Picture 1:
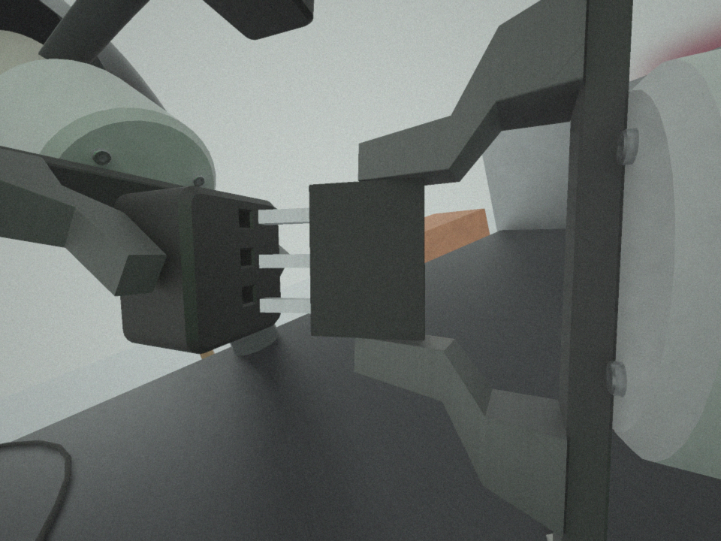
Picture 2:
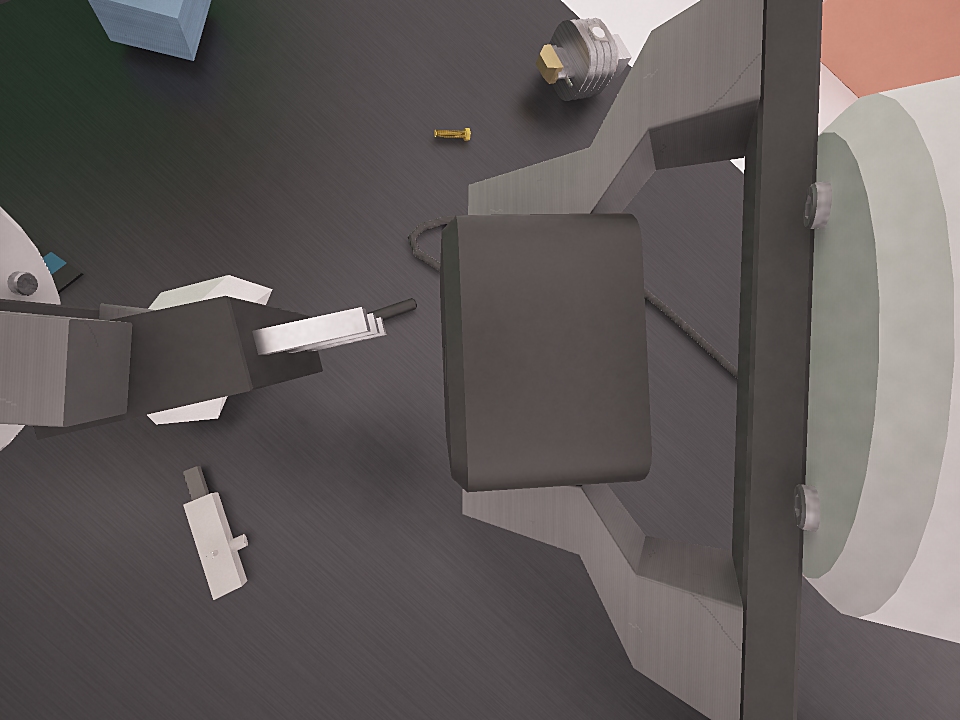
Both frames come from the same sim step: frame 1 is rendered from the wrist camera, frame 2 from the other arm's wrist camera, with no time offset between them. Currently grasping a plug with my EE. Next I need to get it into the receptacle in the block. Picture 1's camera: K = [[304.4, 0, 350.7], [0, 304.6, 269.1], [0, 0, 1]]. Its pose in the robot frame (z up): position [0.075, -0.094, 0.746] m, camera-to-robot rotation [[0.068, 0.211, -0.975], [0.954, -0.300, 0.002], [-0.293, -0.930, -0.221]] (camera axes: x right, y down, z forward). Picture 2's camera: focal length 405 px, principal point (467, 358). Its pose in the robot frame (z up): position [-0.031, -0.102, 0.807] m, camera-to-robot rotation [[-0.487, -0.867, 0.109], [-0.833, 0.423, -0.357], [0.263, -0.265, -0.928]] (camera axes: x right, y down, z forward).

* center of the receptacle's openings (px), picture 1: (247, 257)
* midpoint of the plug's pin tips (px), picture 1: (262, 261)
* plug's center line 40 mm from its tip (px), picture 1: (409, 259)
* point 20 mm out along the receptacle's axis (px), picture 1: (302, 258)
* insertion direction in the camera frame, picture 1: [-0.92, -0.02, 0.38]
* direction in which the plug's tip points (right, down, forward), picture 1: [-0.98, 0.01, 0.21]
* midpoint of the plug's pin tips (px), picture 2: (376, 323)
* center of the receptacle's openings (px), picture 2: (444, 364)
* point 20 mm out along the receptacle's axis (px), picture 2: (332, 369)
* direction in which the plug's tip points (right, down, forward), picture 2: [0.97, -0.23, 0.09]
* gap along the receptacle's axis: 12.1 mm
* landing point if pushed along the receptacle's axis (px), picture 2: (443, 321)
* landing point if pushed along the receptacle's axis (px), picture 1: (228, 261)

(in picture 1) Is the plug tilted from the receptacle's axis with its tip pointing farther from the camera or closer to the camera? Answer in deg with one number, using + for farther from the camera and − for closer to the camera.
-11

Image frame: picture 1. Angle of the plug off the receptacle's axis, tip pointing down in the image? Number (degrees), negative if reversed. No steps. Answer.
1

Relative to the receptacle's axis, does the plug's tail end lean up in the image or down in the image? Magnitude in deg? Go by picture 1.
up, 1°

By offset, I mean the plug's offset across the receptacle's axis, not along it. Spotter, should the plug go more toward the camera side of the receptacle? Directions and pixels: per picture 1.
No

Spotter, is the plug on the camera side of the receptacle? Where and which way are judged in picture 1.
Yes

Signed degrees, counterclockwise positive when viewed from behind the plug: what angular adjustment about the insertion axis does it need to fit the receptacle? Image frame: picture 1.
+3

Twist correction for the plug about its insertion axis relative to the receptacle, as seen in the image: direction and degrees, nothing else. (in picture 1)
counterclockwise 3°

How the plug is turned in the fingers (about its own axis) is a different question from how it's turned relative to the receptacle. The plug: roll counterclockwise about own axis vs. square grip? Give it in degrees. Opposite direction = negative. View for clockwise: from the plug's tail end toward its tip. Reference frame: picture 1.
0
